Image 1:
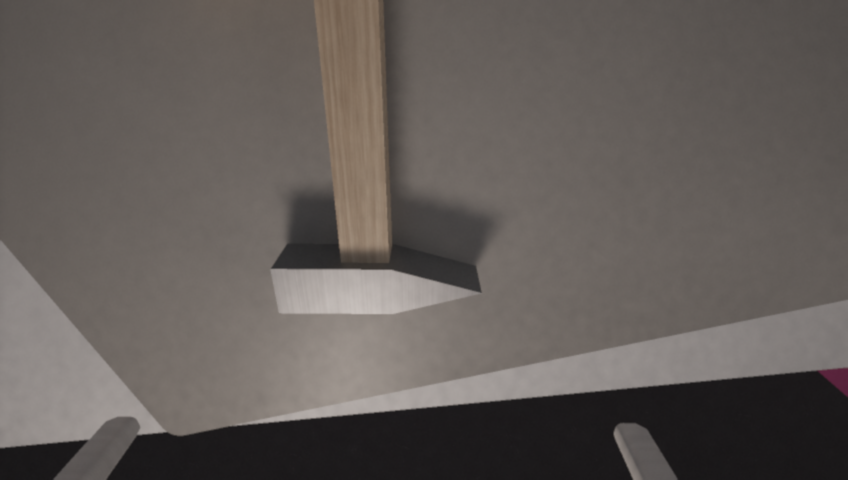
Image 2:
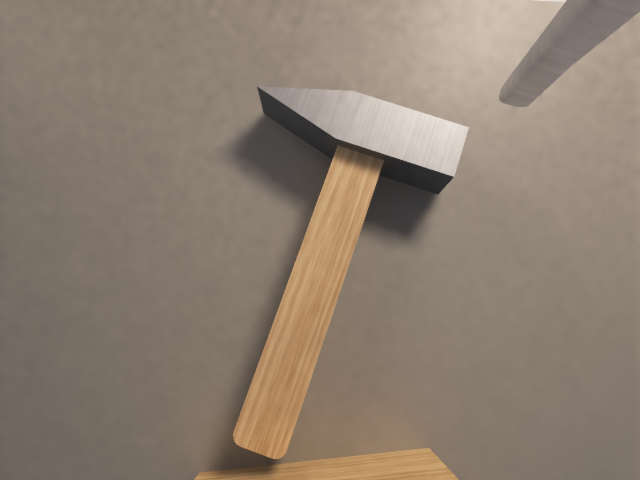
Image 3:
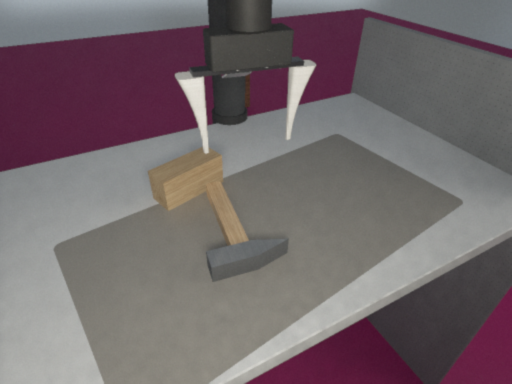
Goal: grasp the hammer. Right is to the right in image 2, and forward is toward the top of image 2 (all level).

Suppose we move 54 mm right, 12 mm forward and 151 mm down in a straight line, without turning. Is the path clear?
Yes
